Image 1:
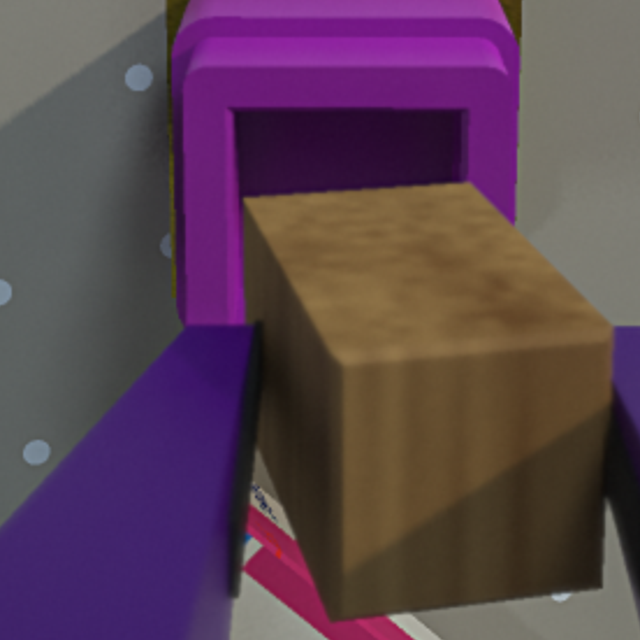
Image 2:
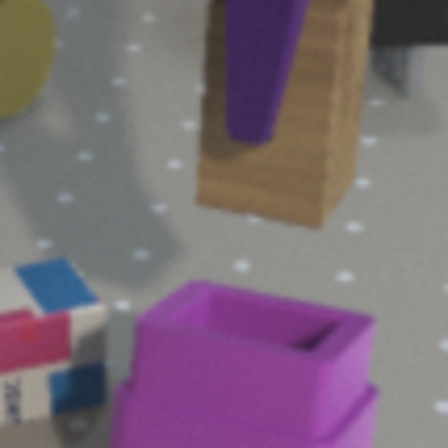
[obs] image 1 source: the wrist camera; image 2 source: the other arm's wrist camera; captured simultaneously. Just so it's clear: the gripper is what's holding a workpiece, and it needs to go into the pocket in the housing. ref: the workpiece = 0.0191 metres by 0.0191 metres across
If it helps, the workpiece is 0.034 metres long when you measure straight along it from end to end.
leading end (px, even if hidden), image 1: (355, 297)
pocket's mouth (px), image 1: (346, 223)
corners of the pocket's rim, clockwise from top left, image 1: (232, 113), (462, 114), (457, 329), (234, 329)
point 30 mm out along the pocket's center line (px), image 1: (351, 352)
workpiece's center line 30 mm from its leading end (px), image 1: (459, 455)
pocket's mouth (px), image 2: (257, 318)
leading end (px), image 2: (275, 195)
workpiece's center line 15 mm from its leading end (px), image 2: (283, 104)
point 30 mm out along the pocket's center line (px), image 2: (281, 130)
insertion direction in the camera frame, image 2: [-0.07, 0.98, 0.19]
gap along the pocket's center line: 20.0 mm
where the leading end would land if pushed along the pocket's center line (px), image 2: (260, 320)
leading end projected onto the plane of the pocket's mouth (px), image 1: (352, 217)

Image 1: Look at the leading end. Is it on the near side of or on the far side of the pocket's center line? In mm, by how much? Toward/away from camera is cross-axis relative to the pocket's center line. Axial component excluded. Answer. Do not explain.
near side, 0.5 mm

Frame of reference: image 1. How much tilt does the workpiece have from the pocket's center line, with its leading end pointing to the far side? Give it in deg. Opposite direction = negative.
0.2

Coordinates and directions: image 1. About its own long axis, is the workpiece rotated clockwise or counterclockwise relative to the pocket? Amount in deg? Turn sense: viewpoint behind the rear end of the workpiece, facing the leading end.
0.0°

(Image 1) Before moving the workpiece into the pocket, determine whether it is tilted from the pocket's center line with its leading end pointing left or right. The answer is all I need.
left

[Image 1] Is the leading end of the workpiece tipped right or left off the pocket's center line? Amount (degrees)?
left, 12.5°
